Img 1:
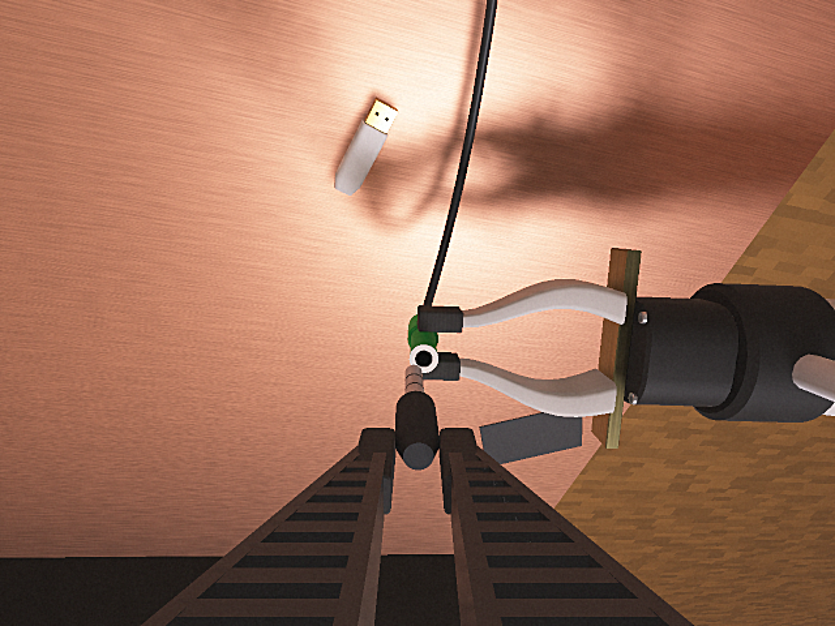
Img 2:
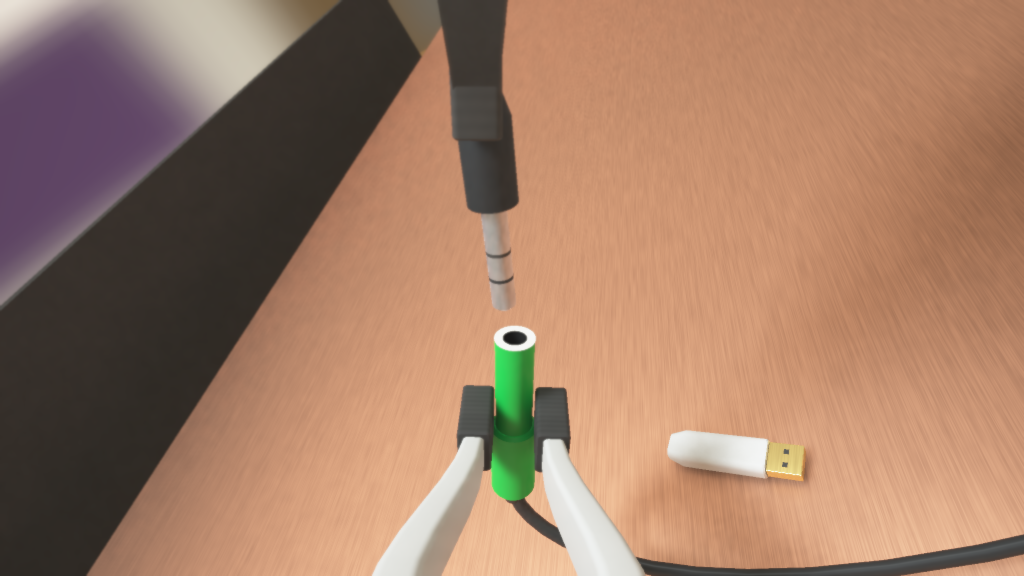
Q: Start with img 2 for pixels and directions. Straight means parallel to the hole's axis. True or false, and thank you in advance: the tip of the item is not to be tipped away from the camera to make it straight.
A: True

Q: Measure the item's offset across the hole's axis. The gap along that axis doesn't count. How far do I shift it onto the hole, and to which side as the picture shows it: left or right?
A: 3 mm to the right

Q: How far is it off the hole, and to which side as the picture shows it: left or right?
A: 3 mm to the left

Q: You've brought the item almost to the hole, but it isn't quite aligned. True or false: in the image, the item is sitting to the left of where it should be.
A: True

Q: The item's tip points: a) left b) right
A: b

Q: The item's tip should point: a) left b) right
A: a

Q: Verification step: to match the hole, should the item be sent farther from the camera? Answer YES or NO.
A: NO

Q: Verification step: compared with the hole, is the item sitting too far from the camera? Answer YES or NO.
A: YES
